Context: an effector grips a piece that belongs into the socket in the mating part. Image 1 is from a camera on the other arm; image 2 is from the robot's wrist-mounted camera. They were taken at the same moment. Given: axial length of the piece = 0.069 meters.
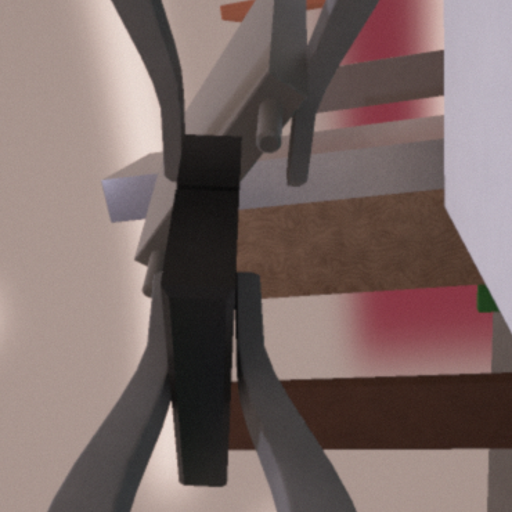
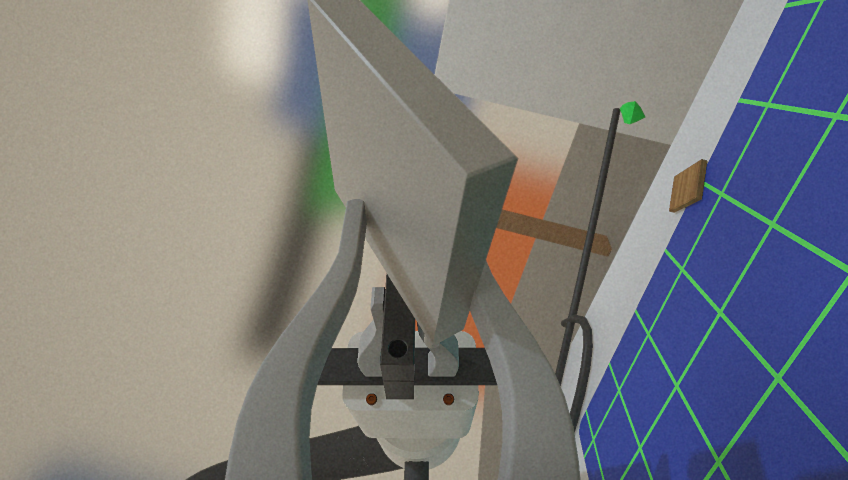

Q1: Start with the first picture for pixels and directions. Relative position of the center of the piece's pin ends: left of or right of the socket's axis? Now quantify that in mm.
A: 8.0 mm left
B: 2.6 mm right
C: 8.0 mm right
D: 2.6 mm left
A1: D
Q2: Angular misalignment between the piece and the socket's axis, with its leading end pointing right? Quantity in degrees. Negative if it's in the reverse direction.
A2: -2.5
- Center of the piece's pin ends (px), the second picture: [392, 278]
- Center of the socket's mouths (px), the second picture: [401, 278]
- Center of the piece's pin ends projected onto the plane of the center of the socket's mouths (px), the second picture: [392, 286]
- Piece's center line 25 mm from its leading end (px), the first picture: [214, 159]
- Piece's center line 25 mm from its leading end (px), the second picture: [392, 225]
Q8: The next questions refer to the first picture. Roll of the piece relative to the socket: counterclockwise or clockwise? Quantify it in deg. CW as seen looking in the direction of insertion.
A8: 31.0° counterclockwise
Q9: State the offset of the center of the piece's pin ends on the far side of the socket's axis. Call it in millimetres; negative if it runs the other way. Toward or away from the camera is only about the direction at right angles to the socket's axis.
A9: -3.0
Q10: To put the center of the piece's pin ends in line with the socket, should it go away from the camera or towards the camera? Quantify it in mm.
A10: 3.0 mm away
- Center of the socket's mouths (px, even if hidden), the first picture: [213, 257]
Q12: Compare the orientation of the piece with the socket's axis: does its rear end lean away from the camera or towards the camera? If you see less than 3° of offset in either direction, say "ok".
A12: ok
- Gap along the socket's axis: 5.1 mm
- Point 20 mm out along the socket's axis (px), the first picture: [218, 195]
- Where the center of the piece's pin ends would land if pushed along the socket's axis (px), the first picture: [200, 245]
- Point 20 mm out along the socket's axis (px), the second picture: [399, 240]
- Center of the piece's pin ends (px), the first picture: [202, 228]
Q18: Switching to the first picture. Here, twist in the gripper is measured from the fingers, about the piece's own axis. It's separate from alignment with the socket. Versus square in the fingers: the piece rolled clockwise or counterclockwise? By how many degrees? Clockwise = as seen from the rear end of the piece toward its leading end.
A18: 31.0° counterclockwise
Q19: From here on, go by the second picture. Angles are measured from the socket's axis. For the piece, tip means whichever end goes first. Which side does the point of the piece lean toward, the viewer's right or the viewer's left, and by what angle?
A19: The viewer's left, 2.6°
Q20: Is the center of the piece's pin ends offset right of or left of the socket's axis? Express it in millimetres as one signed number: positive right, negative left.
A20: -2.7
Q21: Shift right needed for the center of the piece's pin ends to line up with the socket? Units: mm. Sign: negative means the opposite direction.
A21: 2.7
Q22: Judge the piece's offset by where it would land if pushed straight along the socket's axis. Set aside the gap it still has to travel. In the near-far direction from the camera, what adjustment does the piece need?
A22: Move it farther from the camera.
